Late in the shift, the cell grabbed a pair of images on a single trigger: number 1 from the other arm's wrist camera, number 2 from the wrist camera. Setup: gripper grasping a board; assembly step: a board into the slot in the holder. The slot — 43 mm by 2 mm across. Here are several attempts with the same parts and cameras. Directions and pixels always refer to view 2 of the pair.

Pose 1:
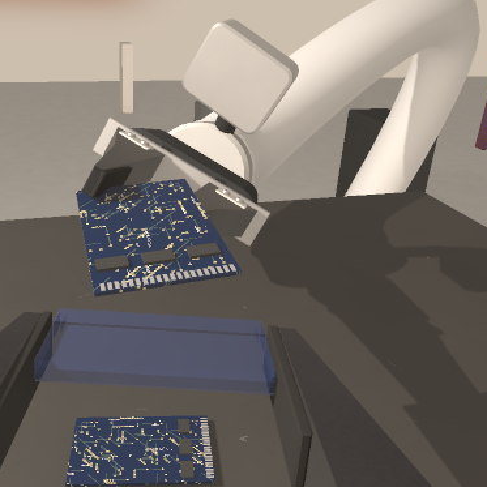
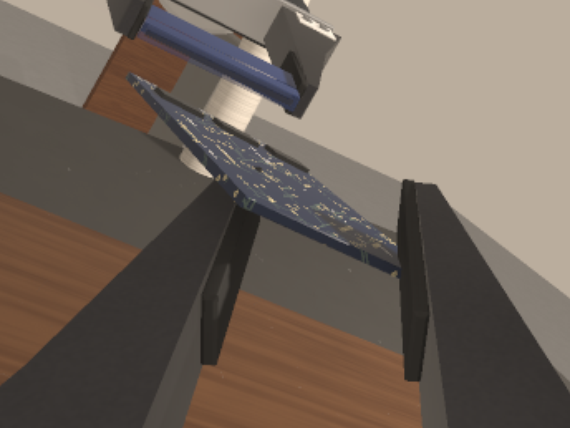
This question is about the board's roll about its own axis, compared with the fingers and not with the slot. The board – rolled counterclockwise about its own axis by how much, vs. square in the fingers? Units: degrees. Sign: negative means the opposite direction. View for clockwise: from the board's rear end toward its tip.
-31

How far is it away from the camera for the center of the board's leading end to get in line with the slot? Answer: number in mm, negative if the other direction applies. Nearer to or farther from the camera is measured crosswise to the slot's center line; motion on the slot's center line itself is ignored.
-2.3

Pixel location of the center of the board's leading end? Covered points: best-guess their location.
(210, 118)

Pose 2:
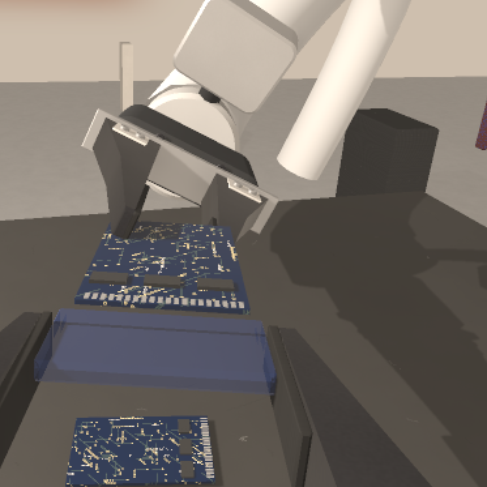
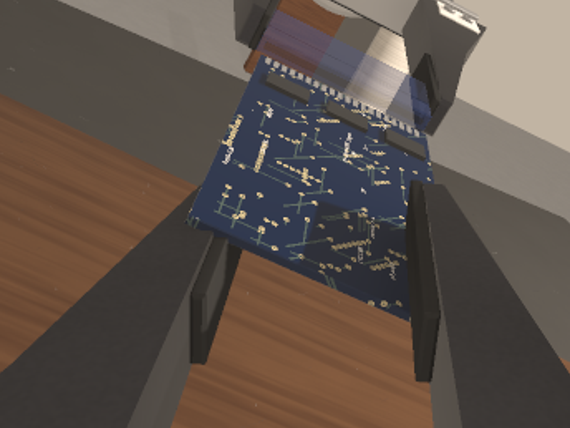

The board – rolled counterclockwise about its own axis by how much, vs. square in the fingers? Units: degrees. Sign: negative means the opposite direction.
-23

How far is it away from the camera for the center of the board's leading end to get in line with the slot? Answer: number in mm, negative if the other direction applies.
0.0

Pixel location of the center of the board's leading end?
(343, 97)

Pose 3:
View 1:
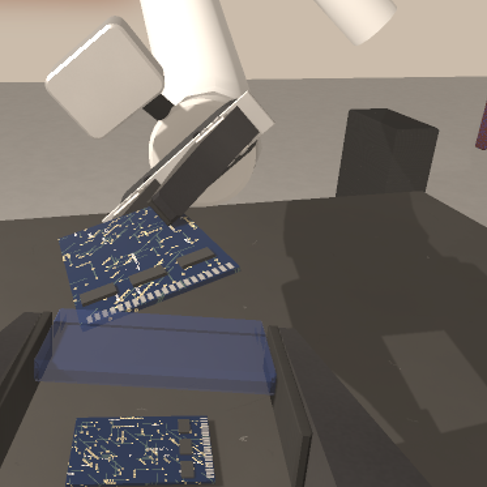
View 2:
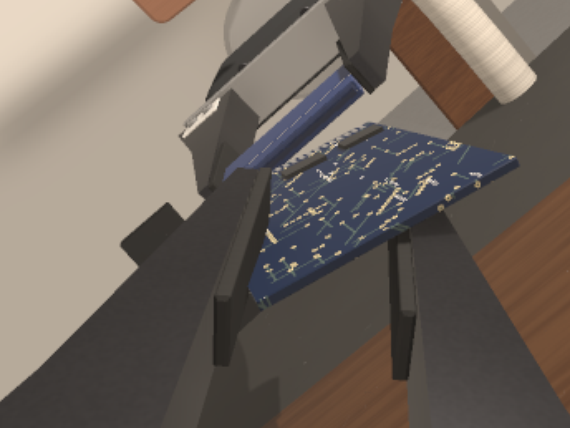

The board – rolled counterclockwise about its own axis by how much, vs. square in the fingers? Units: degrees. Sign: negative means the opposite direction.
30

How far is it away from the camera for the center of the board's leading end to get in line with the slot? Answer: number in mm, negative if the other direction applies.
0.1

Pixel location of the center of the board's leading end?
(290, 164)

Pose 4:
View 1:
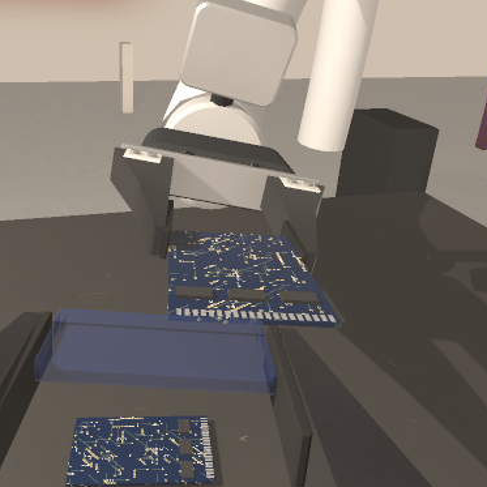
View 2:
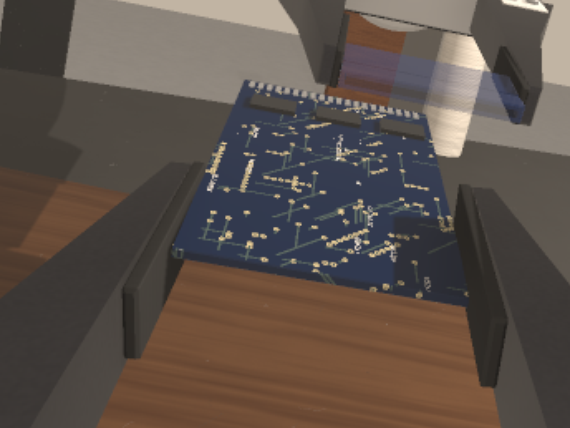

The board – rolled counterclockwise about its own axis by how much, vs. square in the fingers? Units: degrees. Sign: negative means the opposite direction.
-7

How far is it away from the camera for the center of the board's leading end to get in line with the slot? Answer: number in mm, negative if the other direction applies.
3.1

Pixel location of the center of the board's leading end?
(335, 100)

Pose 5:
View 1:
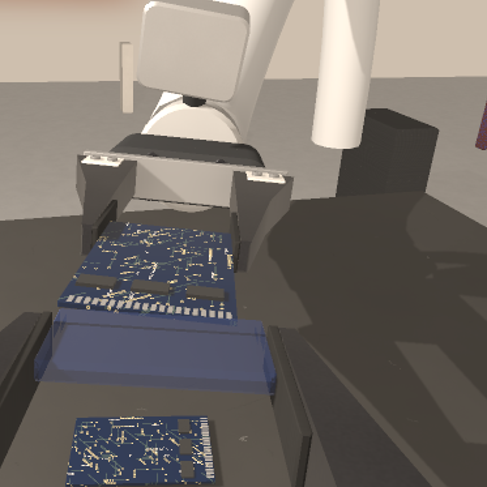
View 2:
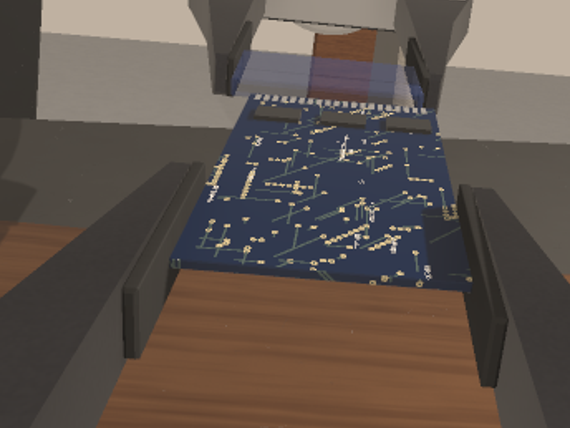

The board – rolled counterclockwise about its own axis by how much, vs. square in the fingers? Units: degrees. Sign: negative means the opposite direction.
0

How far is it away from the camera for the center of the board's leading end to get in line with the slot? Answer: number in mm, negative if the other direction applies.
-0.4

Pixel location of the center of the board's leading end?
(342, 104)
